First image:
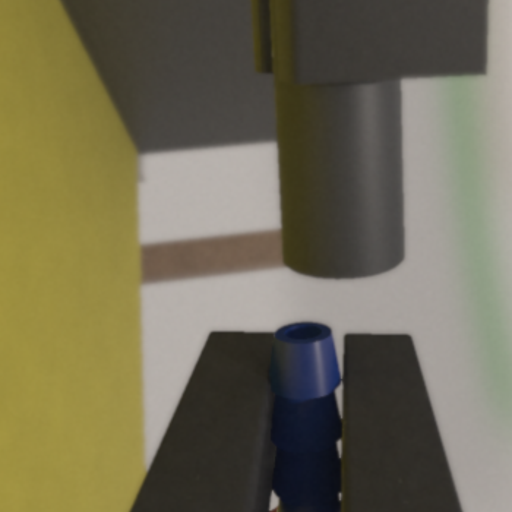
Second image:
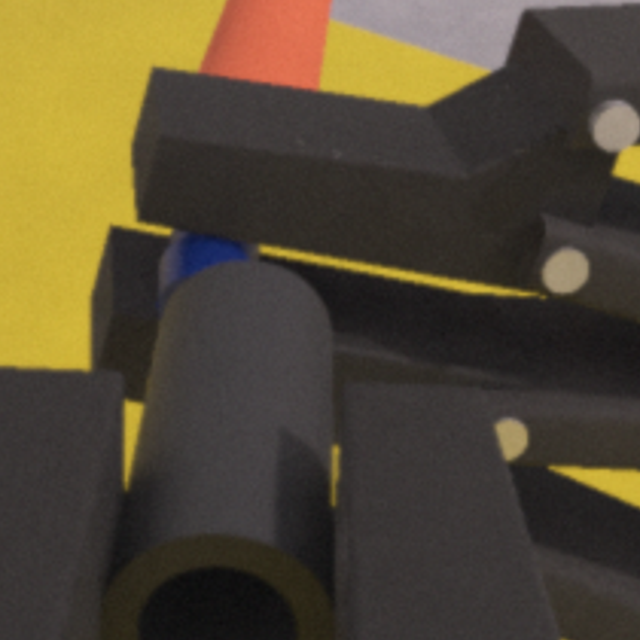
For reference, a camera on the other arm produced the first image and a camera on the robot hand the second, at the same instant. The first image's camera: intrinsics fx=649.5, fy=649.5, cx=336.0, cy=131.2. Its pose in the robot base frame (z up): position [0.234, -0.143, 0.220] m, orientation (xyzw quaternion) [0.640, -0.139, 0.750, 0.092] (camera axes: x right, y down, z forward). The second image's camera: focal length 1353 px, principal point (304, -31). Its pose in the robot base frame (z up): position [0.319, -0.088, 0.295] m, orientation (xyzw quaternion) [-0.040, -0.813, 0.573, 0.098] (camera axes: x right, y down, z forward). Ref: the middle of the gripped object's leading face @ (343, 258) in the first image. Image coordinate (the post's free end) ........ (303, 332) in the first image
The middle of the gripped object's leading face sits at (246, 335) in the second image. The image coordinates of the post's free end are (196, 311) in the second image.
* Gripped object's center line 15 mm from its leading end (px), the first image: (339, 129)
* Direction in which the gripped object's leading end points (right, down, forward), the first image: [0.04, 0.99, 0.13]
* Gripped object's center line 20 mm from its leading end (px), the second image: (230, 496)
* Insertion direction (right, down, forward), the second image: [0.06, -0.27, 0.96]
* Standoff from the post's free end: 10 mm
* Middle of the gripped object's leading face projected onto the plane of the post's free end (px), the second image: (257, 274)
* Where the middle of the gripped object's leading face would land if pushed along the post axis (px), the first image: (346, 345)
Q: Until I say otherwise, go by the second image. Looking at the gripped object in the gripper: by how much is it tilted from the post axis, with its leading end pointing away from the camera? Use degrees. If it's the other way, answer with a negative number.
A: 0
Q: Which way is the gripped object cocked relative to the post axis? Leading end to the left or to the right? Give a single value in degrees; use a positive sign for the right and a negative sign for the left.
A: -3
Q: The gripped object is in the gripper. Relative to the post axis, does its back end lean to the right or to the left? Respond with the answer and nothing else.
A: Right
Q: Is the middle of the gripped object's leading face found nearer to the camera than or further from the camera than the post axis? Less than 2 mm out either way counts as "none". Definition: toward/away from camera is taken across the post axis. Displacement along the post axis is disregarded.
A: Nearer
